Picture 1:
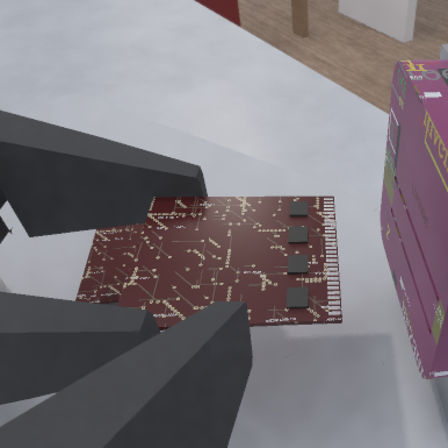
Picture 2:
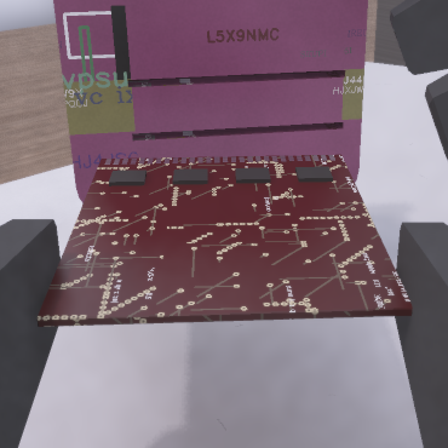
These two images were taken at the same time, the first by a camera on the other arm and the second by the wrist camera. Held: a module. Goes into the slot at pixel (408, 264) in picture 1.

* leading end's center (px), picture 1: (337, 252)
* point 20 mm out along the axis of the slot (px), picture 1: (350, 269)
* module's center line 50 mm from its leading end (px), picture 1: (184, 255)
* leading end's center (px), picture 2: (222, 159)
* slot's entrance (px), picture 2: (239, 131)
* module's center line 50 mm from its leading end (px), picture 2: (226, 265)
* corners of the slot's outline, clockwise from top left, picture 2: (134, 133), (341, 122), (341, 128), (134, 140)
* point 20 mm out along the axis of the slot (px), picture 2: (248, 158)
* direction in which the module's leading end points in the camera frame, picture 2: [-0.06, -0.37, 0.93]
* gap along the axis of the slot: 23.6 mm
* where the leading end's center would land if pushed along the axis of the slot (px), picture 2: (214, 127)
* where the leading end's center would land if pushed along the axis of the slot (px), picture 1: (404, 246)
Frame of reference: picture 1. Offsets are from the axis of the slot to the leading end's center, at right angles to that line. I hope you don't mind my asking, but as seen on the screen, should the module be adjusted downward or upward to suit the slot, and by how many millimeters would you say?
Downward, 6.1 mm
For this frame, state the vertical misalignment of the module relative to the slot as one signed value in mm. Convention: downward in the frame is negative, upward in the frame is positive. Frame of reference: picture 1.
+6.1 mm
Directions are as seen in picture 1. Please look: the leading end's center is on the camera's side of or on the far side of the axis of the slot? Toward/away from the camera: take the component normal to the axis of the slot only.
far side
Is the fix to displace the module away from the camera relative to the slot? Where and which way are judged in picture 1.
No
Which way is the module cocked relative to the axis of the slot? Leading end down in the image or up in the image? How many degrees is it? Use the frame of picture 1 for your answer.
down, 4°
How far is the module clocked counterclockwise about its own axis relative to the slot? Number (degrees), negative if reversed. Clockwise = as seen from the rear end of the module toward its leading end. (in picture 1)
-1
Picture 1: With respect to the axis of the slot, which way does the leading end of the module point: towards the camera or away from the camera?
towards
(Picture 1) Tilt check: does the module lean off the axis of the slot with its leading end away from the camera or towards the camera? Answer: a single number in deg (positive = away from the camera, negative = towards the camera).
-3
